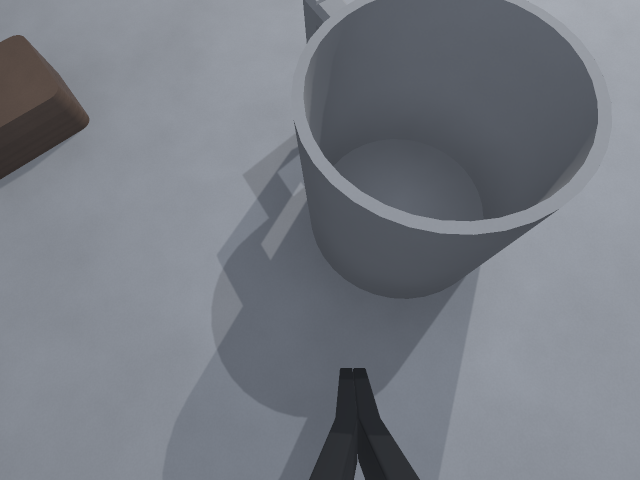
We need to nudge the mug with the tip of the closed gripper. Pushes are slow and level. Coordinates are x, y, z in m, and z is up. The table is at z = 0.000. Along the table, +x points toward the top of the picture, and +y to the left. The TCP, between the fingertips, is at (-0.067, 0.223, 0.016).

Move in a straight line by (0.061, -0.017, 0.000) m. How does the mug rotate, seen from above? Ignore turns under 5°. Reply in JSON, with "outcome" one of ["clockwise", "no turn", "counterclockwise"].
{"outcome": "no turn"}
